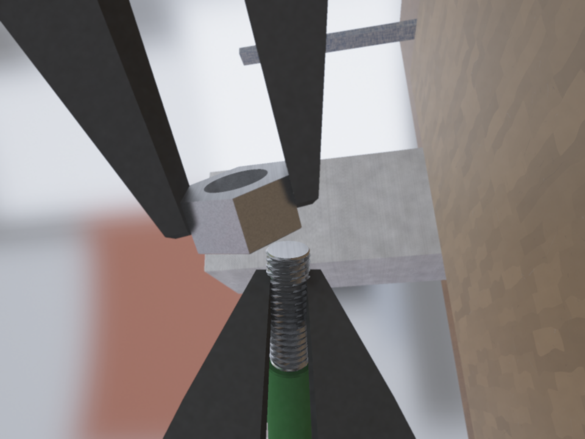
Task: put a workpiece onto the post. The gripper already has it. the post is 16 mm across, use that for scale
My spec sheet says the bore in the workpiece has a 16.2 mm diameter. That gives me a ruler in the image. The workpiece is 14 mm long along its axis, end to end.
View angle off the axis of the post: 65°
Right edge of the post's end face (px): [308, 248]
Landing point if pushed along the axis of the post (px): [254, 299]

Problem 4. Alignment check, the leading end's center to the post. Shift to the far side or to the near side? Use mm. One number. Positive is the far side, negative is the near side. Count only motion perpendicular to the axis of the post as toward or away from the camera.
32.5

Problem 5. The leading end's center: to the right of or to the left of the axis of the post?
Left

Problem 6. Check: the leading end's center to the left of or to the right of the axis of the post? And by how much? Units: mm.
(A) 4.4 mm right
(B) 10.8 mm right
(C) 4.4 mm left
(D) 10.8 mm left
D
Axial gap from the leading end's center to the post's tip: 20.6 mm
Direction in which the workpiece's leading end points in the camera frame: [0.24, 0.91, 0.35]
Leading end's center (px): [250, 229]
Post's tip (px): [288, 249]

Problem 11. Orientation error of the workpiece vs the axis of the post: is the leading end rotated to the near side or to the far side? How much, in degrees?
Far side, 1°
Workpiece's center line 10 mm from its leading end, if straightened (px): [249, 192]

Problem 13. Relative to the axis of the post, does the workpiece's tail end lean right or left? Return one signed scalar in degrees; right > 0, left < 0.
-13
